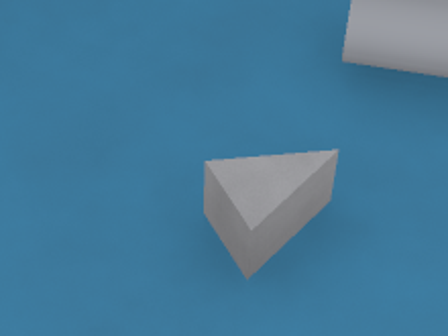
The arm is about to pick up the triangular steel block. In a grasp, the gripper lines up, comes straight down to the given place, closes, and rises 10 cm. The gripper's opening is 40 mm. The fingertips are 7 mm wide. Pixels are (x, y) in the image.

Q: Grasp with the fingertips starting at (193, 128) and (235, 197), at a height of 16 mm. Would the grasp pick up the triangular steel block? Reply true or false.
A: false
